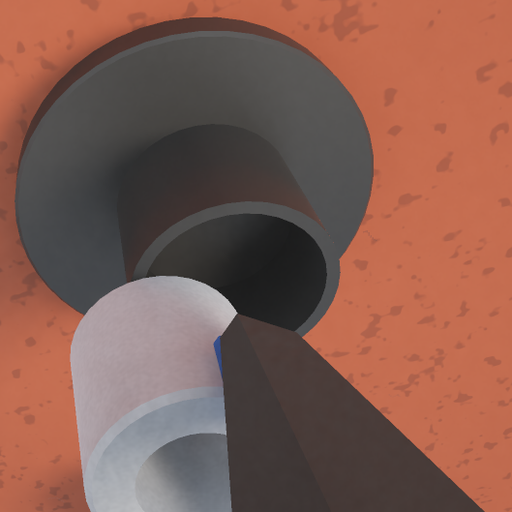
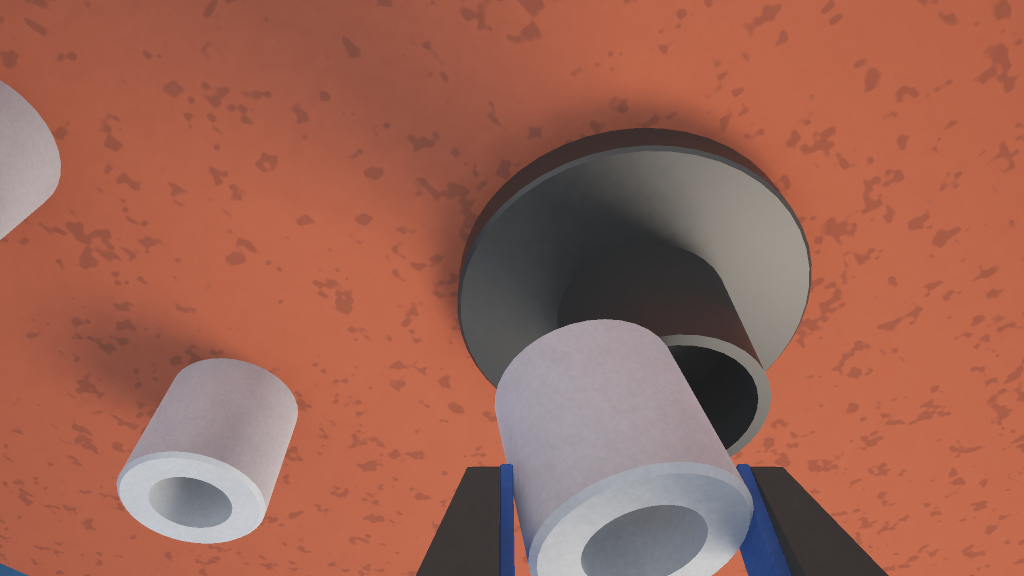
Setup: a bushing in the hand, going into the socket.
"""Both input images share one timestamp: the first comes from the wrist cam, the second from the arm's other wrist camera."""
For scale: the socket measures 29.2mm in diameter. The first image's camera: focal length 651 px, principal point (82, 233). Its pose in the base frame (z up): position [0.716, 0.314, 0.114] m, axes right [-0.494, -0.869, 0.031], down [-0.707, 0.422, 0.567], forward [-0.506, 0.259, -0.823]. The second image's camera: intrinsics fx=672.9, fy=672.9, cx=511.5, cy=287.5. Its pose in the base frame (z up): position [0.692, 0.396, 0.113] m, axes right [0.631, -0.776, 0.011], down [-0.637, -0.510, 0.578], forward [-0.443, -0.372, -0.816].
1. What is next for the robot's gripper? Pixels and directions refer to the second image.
Swing the bushing's rear end 9.2° left, pivoting on its leading end. Move the bushing 12 mm right and 10 mm farther from the camera. Then guide it straight in.
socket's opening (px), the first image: (233, 290)
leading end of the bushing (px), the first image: (157, 352)
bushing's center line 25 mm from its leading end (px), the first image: (193, 467)
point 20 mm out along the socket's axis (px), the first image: (267, 386)
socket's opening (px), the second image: (668, 412)
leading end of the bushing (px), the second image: (586, 393)
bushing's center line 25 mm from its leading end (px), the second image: (638, 530)
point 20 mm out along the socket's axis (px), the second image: (696, 516)
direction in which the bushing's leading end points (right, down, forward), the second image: [-0.17, -0.56, 0.81]
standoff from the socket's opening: 3 mm
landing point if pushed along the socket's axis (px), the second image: (584, 382)
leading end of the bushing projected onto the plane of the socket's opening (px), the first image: (155, 341)
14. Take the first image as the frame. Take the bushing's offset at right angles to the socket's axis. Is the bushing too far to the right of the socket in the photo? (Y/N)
N
